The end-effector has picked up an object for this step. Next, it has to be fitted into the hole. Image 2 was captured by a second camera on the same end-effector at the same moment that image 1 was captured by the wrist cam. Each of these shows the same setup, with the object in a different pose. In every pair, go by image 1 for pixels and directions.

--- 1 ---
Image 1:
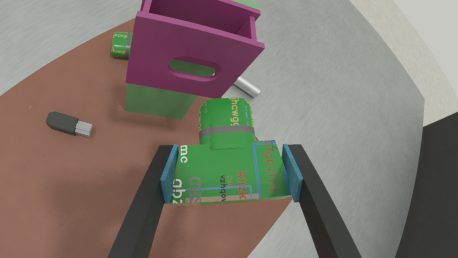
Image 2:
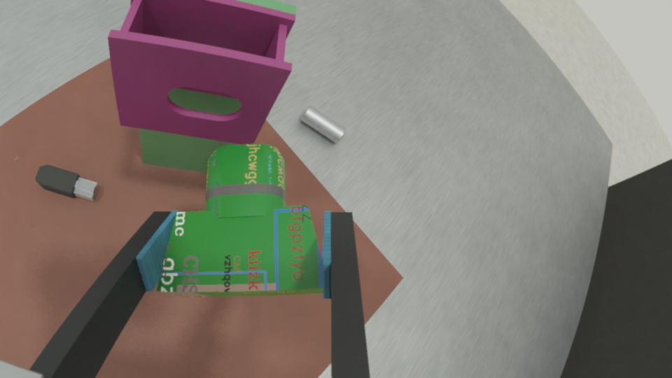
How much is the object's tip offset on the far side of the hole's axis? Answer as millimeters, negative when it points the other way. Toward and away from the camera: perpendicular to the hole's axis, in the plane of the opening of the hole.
+10
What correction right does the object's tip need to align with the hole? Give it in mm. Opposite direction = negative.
-17
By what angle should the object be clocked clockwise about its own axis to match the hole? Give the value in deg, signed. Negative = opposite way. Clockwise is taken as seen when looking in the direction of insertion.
+23.6
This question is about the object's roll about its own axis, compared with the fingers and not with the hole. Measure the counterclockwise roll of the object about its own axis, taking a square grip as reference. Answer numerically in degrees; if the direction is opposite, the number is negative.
0.0
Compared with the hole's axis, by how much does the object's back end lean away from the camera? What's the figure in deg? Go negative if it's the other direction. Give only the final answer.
+0.9
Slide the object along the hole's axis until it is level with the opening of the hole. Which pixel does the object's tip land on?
[224, 80]
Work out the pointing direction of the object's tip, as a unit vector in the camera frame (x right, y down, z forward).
[-0.07, -0.94, 0.34]

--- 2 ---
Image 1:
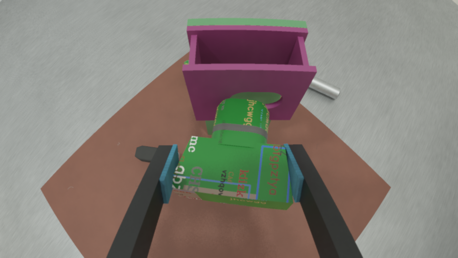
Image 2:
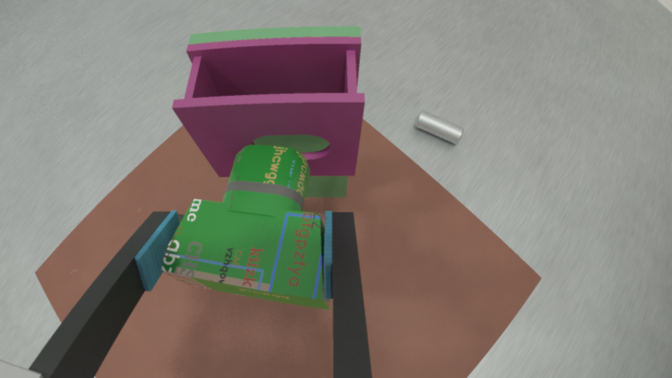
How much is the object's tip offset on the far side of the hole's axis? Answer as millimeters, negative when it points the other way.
+3
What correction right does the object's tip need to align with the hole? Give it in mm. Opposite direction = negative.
+7
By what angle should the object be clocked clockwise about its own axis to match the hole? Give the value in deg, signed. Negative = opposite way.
+5.6
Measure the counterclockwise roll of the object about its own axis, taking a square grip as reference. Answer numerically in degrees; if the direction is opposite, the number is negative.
+5.2
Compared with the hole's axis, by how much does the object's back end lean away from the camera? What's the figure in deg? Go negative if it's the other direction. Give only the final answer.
-5.8
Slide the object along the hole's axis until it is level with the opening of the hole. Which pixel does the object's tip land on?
[243, 103]
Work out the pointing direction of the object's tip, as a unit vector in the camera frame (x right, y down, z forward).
[0.15, -0.89, 0.43]

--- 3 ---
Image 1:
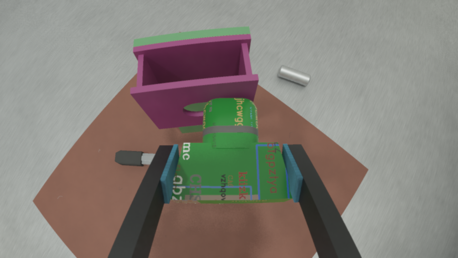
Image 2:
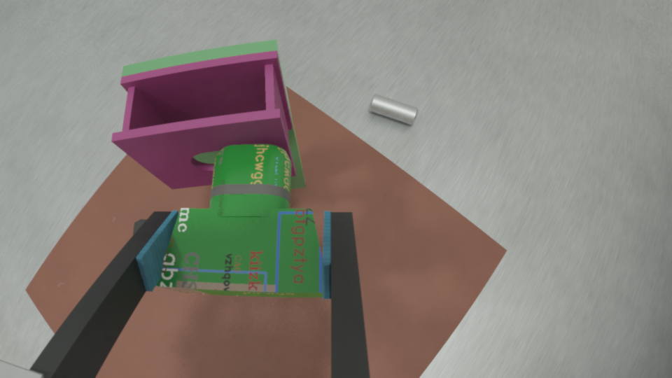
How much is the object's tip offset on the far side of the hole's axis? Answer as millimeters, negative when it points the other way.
-6
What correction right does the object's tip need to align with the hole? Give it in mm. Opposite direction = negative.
-12
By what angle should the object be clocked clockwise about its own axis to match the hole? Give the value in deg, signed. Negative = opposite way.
0.0
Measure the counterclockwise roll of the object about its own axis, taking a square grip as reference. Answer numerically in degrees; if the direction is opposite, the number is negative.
0.0
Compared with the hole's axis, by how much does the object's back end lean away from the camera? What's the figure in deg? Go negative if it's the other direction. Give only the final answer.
-3.9
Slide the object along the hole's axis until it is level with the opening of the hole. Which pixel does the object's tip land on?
[229, 102]
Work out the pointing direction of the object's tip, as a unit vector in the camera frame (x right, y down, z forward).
[-0.01, -0.94, 0.35]

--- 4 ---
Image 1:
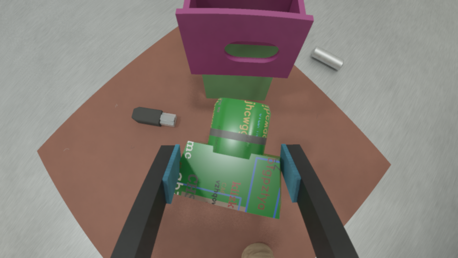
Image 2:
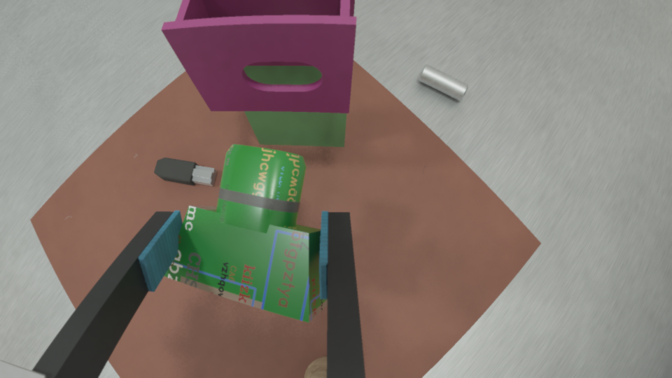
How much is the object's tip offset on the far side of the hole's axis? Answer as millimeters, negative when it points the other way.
+5
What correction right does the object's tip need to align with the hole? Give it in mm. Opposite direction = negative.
+4
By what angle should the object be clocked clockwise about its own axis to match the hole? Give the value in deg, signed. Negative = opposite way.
+12.5
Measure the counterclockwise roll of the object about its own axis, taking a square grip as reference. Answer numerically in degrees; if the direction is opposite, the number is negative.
+14.4
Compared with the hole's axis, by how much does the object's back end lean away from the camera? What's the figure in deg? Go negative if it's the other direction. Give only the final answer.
+14.7
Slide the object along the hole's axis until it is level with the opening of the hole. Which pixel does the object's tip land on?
[244, 57]
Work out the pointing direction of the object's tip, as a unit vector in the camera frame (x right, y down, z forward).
[0.18, -0.98, 0.01]

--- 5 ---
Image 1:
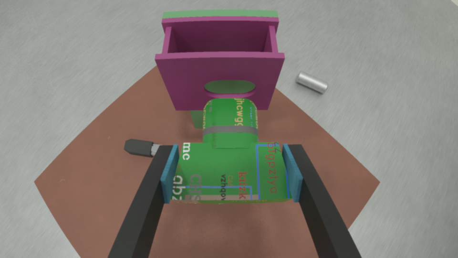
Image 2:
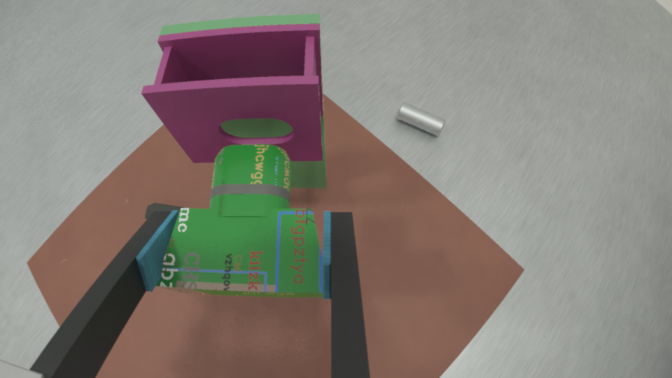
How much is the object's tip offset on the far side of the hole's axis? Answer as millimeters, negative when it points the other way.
0
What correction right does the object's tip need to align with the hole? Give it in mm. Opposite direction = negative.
0
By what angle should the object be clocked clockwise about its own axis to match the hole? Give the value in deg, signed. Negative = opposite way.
0.0
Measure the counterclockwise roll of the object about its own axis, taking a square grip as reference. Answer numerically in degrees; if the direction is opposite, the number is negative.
0.0
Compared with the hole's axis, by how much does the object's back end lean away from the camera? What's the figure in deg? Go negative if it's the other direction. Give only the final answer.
0.0
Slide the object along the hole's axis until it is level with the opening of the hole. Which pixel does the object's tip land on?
[229, 89]
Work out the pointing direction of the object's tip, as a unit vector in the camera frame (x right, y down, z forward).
[-0.01, -0.94, 0.35]
